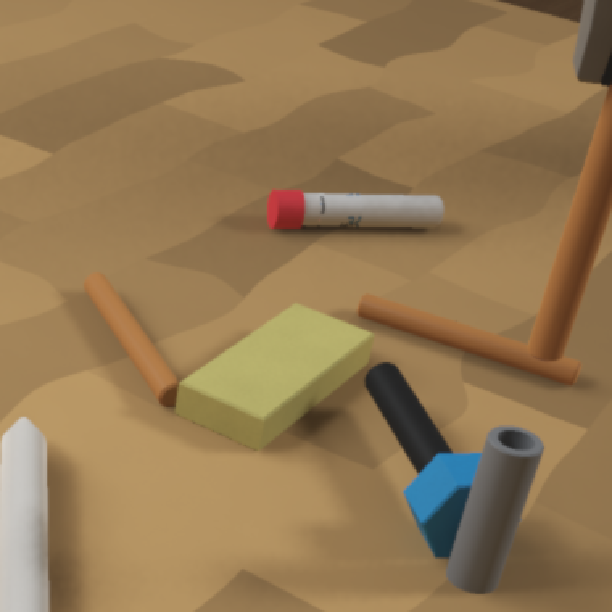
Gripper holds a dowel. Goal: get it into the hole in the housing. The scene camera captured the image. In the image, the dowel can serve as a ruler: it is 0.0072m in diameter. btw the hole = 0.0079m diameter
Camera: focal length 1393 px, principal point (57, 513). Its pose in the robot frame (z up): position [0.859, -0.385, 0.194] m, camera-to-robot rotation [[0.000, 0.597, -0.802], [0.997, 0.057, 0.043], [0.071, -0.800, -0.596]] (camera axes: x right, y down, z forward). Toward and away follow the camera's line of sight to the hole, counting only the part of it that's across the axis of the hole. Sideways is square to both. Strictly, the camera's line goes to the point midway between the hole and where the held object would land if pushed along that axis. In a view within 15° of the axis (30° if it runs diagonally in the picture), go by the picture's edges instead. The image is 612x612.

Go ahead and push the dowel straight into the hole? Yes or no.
Yes. It's lined up and straight, so guide it straight in.
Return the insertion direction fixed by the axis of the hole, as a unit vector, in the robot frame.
[0.00, 0.00, -1.00]
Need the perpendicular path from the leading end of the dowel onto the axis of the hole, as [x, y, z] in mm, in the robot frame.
[0.0, -0.1, 0.0]
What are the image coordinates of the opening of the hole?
(516, 440)
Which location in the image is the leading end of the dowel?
(544, 354)
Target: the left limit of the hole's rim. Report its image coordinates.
(497, 434)
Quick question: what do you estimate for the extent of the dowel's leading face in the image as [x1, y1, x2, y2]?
[529, 347, 559, 361]
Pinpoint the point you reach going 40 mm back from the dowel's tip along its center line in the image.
(604, 167)
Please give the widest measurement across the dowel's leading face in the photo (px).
30 px
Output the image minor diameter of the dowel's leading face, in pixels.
13 px
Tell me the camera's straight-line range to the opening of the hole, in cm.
31.1 cm
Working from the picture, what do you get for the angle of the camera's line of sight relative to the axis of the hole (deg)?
60°
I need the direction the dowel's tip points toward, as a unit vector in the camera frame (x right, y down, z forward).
[-0.07, 0.80, 0.60]
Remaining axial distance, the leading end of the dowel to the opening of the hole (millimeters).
20.9 mm
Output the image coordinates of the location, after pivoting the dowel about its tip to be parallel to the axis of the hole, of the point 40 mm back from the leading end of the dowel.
(604, 167)
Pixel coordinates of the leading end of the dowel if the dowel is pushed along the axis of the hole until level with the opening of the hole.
(516, 440)
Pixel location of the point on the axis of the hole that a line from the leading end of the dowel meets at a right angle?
(543, 354)
